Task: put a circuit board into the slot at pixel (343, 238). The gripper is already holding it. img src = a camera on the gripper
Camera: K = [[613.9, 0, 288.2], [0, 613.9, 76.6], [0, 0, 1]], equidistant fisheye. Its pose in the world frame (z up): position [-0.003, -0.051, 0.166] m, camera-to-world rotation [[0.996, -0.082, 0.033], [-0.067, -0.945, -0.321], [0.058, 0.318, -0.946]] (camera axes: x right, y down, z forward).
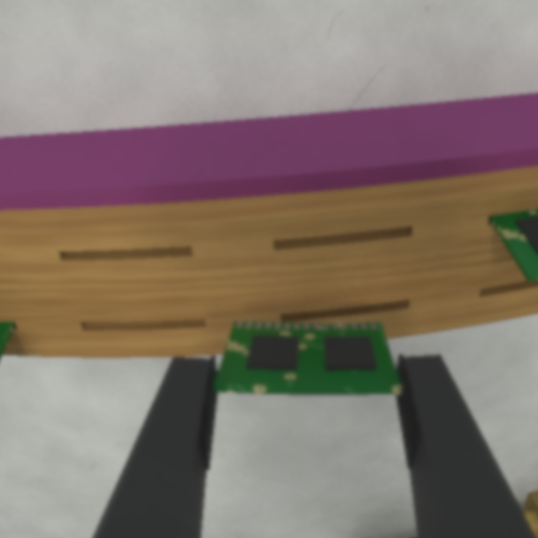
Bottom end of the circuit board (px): (307, 325)
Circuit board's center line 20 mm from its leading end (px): (307, 366)
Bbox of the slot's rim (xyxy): [273, 225, 412, 250]
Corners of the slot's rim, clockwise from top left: (273, 240), (412, 225), (412, 236), (274, 250)
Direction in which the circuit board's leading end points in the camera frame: [0.03, 0.01, 1.00]
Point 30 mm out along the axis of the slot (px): (364, 323)
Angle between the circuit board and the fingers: 23 degrees
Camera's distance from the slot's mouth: 14.4 cm
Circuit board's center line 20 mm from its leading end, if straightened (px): (316, 393)

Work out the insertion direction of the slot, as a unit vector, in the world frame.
[0.00, 0.00, -1.00]

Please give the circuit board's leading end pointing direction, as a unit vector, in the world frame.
[0.07, -0.34, -0.94]

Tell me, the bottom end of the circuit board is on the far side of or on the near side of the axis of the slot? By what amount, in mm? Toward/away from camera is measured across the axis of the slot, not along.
Far side, 7 mm

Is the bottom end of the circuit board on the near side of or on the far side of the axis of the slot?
Far side

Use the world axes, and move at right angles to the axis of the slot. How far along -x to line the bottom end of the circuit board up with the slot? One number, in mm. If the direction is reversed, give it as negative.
-10

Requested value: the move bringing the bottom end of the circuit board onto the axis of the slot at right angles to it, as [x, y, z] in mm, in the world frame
[10.5, 8.6, 0.0]

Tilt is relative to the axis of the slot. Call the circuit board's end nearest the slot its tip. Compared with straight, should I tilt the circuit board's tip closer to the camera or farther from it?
Closer to the camera.

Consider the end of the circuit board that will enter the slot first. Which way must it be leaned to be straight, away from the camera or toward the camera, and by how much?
Toward the camera, 20°

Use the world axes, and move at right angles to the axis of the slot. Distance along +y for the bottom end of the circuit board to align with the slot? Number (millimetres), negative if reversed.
9

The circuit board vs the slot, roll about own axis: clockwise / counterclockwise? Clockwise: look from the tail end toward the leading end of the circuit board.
Clockwise
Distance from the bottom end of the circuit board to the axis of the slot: 14 mm
